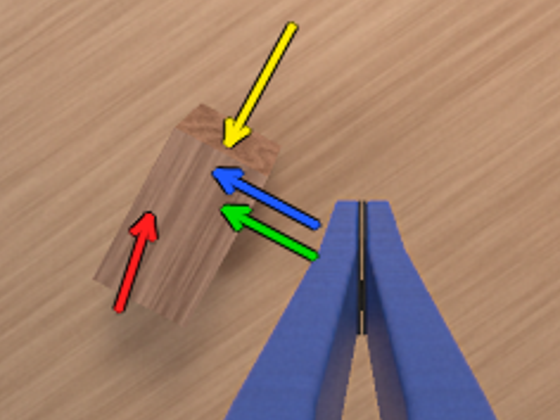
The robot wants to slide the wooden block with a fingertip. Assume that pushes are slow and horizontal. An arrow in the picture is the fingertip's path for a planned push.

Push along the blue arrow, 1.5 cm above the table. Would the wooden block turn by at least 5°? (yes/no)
yes
